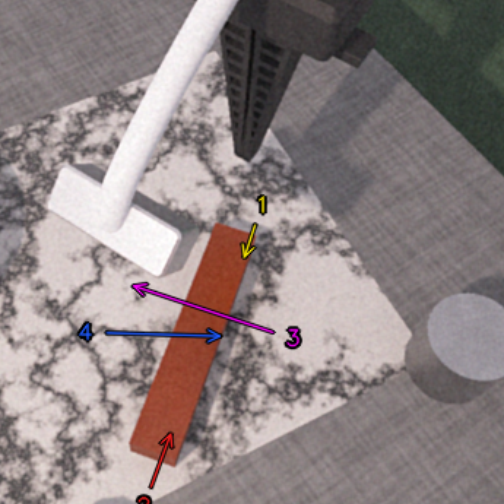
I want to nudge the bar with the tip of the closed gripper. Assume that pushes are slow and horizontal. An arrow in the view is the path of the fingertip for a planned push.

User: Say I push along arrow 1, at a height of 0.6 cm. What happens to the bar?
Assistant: It slides along with almost no turn.
